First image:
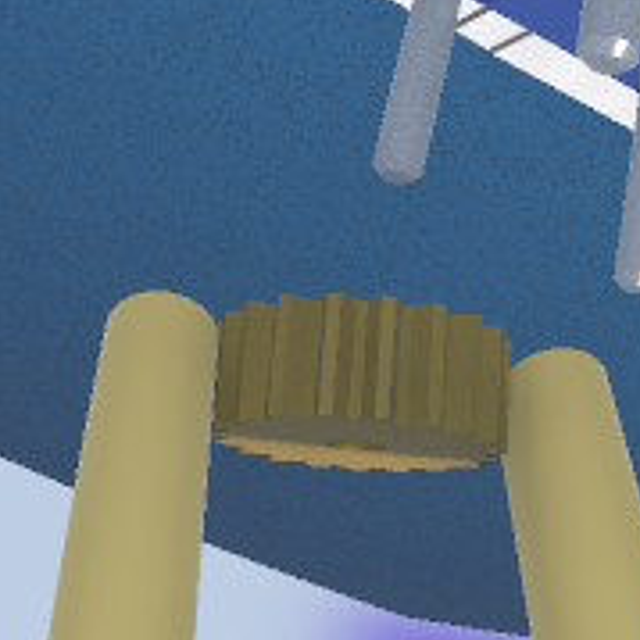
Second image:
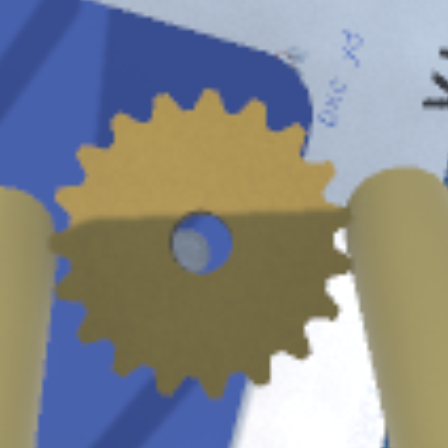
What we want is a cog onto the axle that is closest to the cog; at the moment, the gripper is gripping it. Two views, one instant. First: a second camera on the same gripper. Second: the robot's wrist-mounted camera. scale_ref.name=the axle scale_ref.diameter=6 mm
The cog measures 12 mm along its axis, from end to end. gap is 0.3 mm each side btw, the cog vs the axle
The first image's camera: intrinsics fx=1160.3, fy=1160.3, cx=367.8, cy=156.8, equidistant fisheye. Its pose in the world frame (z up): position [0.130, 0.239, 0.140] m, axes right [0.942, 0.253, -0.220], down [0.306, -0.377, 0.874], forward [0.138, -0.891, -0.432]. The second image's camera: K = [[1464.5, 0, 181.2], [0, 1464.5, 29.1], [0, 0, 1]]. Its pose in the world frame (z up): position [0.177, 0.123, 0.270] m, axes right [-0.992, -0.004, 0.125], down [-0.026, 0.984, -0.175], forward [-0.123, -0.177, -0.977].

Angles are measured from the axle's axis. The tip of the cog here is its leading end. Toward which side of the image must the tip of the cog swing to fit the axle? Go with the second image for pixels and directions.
Left
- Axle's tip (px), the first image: (395, 177)
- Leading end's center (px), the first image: (363, 338)
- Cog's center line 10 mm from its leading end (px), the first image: (357, 426)
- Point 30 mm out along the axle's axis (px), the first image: (336, 422)
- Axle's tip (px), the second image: (187, 253)
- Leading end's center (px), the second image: (202, 244)
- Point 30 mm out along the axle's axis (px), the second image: (224, 245)
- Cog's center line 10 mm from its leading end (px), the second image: (200, 242)
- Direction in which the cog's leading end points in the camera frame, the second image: [0.03, 0.17, 0.99]
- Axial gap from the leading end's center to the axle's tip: 19.8 mm
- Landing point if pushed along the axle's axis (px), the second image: (181, 249)
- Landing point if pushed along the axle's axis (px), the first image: (401, 181)

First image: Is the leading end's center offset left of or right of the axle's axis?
Right

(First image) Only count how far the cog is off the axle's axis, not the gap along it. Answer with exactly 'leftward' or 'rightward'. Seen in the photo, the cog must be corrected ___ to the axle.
leftward
